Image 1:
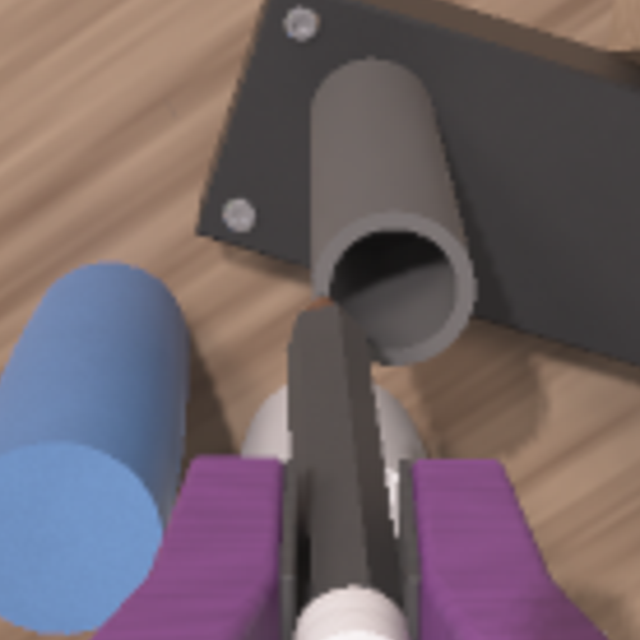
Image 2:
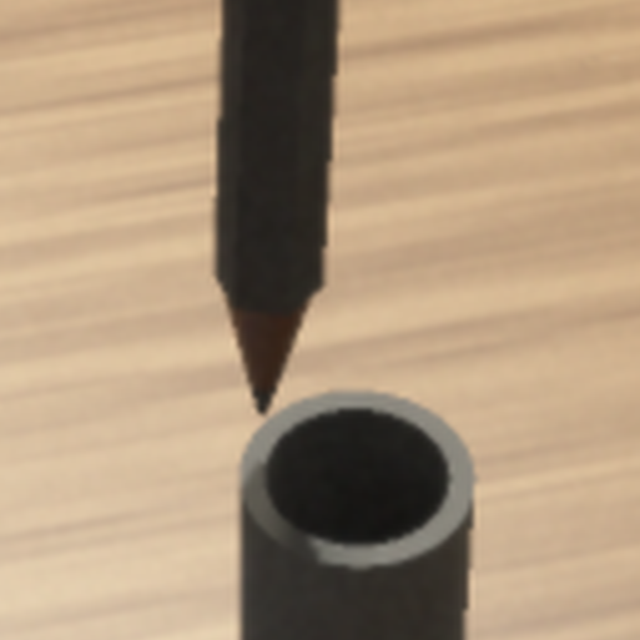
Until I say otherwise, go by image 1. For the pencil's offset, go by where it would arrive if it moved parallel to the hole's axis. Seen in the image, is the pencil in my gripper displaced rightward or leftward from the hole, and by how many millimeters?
Leftward, 8.0 mm
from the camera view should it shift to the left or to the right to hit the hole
to the right
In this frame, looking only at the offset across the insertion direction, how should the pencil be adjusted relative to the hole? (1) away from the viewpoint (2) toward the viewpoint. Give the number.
1
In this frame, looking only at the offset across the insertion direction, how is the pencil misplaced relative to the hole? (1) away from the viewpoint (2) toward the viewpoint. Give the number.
2
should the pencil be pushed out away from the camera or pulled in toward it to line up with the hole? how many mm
pushed out away from the camera, 1.1 mm
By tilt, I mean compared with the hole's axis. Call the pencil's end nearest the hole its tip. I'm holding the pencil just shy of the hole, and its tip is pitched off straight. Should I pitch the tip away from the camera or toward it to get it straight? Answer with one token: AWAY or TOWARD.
TOWARD
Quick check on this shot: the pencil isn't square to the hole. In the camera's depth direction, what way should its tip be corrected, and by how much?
Toward the camera, 2°
